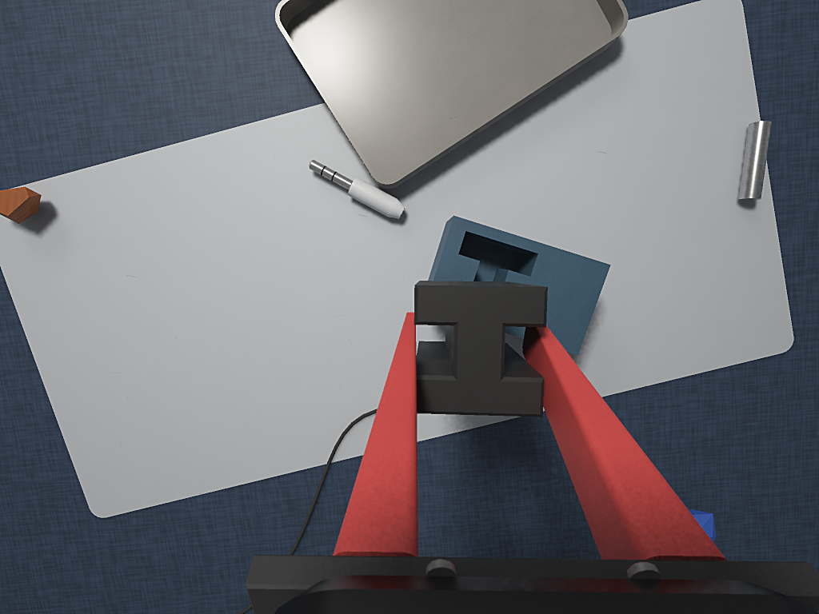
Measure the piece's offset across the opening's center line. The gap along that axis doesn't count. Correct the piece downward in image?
No

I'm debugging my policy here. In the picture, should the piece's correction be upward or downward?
Upward

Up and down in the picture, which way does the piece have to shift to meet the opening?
Up

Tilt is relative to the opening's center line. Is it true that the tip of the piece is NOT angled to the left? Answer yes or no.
yes

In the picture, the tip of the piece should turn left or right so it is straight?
left

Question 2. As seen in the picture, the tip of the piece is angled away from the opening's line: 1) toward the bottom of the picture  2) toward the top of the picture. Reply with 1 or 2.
1

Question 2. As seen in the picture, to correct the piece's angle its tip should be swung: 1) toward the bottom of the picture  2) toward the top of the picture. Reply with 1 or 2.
2

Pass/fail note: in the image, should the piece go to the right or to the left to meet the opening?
To the right

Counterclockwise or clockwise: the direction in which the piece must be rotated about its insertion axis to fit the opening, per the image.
clockwise
